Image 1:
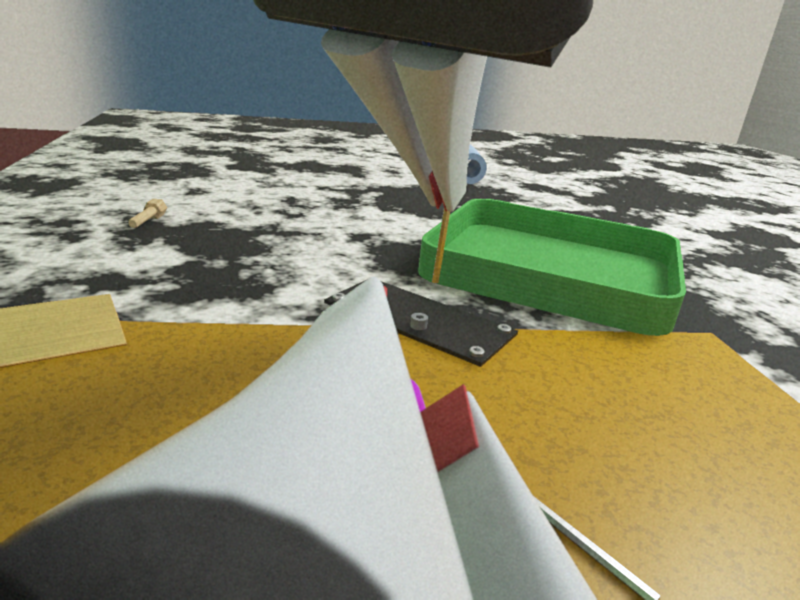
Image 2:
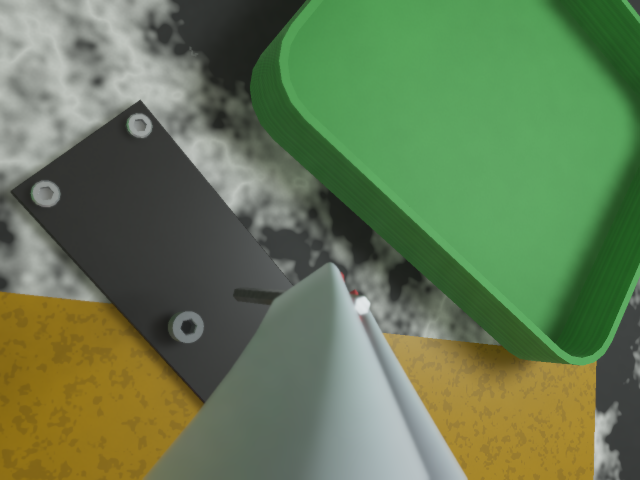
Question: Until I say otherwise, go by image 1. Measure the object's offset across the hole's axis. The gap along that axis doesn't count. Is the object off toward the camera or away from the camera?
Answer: away from the camera
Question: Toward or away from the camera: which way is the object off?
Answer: Away from the camera
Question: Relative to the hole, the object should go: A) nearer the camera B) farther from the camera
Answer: A
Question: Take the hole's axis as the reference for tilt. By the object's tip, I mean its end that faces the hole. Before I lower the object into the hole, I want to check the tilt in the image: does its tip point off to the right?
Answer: No
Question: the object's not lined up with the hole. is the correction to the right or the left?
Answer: to the left
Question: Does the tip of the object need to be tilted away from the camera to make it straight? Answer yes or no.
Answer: no
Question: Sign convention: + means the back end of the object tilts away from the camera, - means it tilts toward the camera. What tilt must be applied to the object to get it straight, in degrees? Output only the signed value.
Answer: +3
